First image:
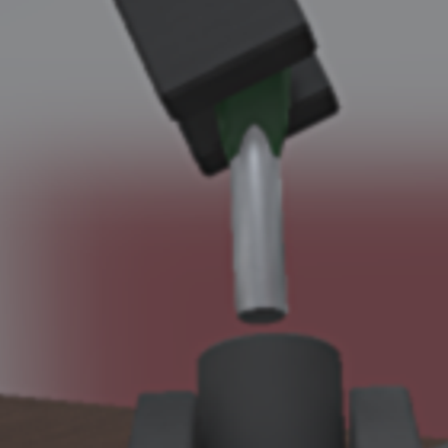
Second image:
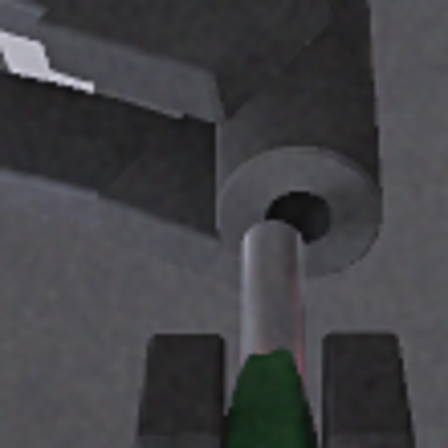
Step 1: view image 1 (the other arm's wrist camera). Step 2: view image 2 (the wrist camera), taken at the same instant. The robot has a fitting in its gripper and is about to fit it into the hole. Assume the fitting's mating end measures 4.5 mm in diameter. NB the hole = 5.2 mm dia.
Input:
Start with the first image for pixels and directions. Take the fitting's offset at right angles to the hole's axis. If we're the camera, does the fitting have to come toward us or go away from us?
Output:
away from us

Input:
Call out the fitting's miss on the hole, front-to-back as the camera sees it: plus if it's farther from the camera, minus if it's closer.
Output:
-2.0 mm

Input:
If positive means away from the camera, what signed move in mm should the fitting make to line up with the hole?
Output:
+2.0 mm
